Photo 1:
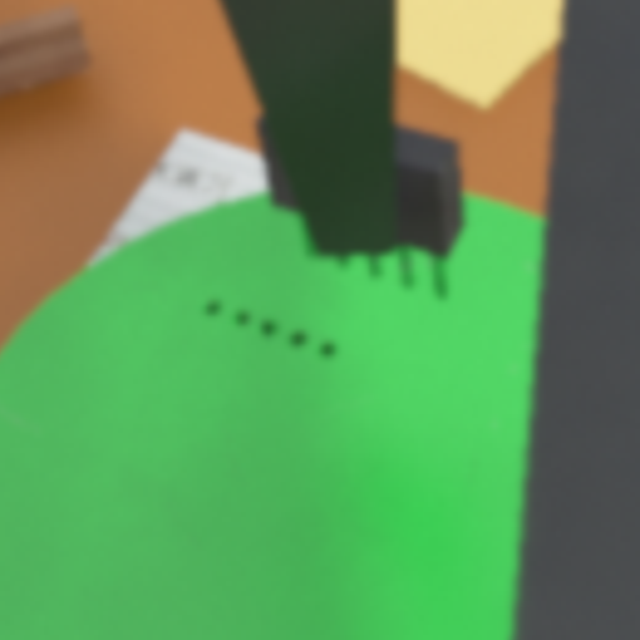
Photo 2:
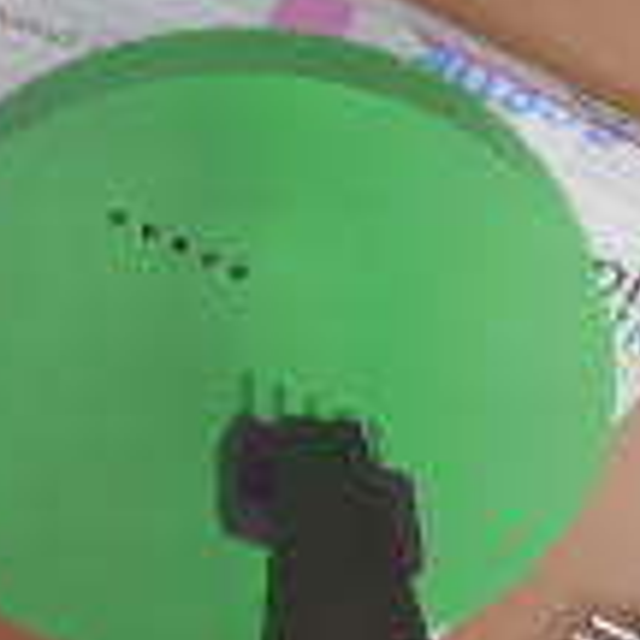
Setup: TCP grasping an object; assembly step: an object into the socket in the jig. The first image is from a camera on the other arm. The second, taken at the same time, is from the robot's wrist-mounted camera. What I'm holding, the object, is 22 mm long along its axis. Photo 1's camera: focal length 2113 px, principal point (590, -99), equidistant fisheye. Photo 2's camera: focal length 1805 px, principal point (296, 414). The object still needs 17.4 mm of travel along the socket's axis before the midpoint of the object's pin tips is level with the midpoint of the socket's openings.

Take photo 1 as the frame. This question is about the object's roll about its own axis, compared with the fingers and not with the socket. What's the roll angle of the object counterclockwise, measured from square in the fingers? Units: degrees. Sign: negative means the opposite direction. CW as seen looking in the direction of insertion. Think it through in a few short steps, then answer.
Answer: Across its leading end, its midline runs from (306, 252) to (447, 295)
Square in the fingers, that would run from (299, 278) to (453, 269)
So it's rolled about 25° clockwise
Answer: -25

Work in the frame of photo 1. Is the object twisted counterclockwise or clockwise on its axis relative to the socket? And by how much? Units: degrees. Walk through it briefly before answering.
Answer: Across its leading end, its midline runs from (306, 252) to (447, 295)
Matched to the socket, that would run from (307, 250) to (446, 297)
So it's rolled about 2° counterclockwise
Answer: counterclockwise, 2°

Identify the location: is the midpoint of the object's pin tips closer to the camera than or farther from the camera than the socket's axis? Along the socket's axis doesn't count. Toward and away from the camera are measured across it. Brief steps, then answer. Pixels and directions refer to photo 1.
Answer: Photo 1: leading end at (376, 273), socket at (268, 327)
Photo 2: leading end at (310, 400), socket at (179, 245)
Let g be the gap along the axis, d the offset away from photo 1's camera, and s the offset to the right in photo 1
s ≈ 11.9 mm
In photo 1 it looks 3.0 mm out along the axis: 0.59 g + 0.81 d - 0.04 s = 3.0
In photo 2 it looks 14.9 mm out along the axis: 0.54 g - 0.83 d - 0.13 s = 14.9
Solving: g = 17.5 mm, d = -8.4 mm
Answer: closer
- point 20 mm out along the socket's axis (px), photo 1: (243, 212)
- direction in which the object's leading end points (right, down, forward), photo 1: [0.01, 0.73, 0.69]
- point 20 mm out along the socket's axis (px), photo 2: (178, 360)
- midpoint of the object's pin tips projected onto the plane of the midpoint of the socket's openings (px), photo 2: (302, 300)
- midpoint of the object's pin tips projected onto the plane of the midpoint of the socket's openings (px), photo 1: (391, 372)

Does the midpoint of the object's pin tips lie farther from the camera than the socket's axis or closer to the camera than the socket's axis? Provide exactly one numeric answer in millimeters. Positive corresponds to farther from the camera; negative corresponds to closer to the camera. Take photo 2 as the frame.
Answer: 7.3
